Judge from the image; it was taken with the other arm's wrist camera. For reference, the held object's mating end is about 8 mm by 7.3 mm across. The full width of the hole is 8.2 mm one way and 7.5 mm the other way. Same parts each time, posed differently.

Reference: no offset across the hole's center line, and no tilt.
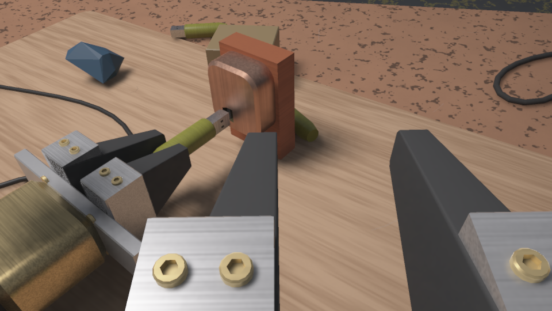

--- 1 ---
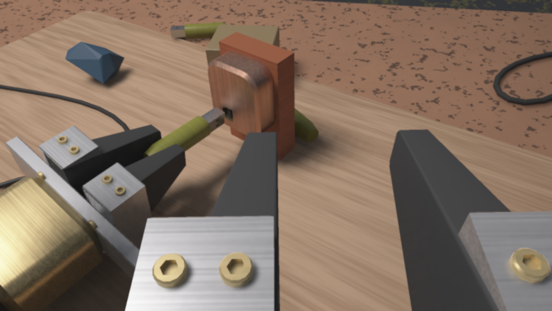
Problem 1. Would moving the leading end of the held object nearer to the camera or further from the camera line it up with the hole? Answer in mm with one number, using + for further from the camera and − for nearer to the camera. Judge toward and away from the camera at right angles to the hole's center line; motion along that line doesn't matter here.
-3.4
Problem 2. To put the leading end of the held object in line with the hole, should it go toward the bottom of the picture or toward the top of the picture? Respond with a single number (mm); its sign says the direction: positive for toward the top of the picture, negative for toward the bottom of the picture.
-2.2
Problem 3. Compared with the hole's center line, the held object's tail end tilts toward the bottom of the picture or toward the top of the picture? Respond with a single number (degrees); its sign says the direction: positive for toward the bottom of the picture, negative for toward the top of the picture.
-1
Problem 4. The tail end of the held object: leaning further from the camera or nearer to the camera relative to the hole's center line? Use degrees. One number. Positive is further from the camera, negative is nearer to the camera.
0
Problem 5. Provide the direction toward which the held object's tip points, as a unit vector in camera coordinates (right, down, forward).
[0.64, -0.52, 0.57]
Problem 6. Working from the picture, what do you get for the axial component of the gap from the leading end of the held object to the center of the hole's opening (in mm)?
2.0
